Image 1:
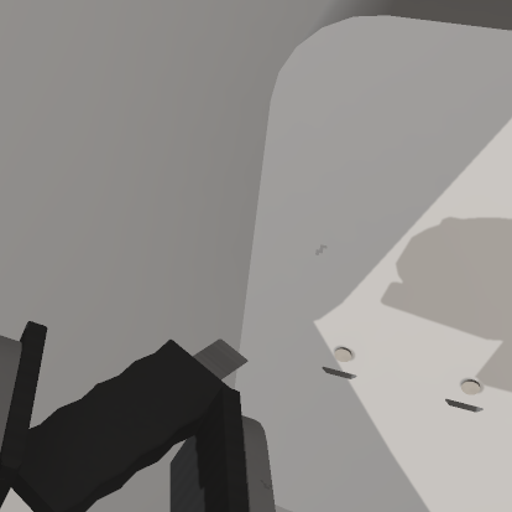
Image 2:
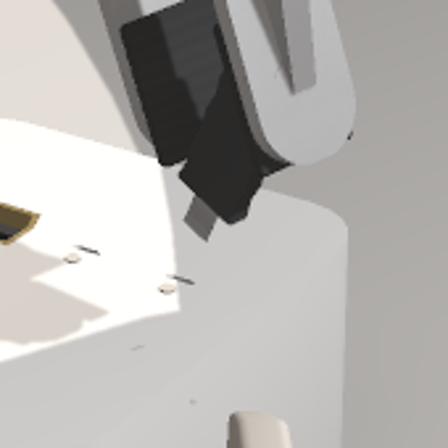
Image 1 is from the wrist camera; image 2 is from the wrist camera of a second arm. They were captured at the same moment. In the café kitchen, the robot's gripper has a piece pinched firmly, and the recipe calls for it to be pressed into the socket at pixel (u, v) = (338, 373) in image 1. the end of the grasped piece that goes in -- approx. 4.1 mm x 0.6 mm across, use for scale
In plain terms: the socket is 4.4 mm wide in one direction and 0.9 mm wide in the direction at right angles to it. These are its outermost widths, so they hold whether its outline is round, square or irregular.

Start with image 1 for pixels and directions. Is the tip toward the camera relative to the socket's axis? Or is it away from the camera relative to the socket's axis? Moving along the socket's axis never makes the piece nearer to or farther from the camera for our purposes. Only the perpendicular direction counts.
toward
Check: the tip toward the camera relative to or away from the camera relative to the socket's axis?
toward
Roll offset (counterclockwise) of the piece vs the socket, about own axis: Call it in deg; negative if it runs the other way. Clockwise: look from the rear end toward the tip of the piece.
-10
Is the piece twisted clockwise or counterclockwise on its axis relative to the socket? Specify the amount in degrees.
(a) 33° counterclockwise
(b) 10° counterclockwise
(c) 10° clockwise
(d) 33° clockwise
c
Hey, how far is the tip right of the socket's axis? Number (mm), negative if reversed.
-11.9
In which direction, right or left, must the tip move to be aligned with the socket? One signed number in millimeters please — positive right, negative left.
+11.9
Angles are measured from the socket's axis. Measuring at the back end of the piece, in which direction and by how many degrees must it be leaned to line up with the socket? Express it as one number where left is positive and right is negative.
-23°
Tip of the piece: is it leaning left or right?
Right.
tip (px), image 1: (233, 351)
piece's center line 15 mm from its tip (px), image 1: (135, 417)
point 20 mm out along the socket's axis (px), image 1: (301, 486)
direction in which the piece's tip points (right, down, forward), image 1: [0.74, -0.42, 0.53]
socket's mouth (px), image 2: (181, 279)
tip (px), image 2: (196, 231)
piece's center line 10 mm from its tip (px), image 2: (223, 169)
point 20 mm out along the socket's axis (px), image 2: (180, 137)
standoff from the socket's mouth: 15.2 mm
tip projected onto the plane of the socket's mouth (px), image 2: (196, 342)
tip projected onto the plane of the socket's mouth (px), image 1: (270, 276)
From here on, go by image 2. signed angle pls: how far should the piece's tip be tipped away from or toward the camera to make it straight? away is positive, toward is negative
-14°
